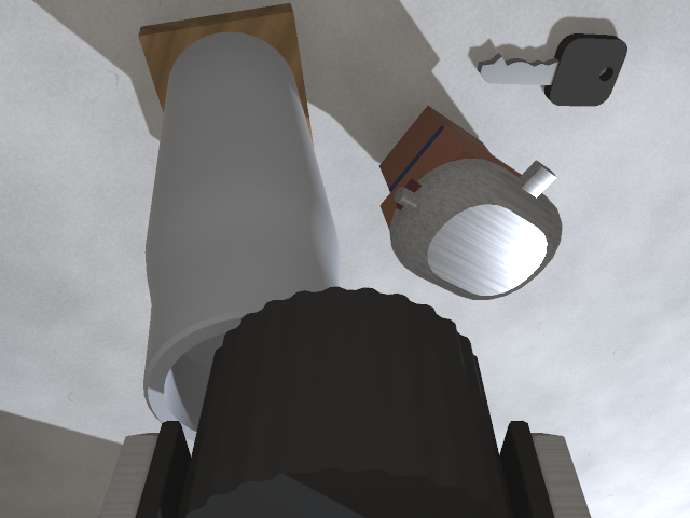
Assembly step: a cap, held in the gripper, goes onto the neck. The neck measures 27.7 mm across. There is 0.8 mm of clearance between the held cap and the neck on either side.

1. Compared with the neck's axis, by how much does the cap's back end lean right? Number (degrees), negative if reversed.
-10.0
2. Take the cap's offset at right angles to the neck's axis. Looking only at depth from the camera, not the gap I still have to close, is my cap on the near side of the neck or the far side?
It's on the near side.
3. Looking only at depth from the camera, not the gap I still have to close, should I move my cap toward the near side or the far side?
Toward the far side.
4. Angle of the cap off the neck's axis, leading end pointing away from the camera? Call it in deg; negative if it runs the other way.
0.6
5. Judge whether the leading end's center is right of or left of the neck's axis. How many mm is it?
right, 12 mm
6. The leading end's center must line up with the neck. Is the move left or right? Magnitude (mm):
left, 12 mm
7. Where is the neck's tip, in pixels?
[254, 389]
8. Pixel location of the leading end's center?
[345, 384]
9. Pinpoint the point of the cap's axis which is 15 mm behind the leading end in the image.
[345, 497]
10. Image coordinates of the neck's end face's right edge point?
[354, 372]
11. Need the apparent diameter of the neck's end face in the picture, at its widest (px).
206 px
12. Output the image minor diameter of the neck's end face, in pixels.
130 px
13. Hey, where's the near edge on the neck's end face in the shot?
[238, 318]
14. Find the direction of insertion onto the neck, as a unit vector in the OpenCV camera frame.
[-0.17, -0.63, 0.76]
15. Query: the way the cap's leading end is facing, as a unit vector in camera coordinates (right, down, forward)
[0.00, -0.64, 0.77]
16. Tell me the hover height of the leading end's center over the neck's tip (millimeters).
3 mm
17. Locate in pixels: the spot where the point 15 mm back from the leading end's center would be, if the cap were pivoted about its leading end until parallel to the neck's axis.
[369, 495]
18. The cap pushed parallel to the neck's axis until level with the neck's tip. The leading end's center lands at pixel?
[341, 366]
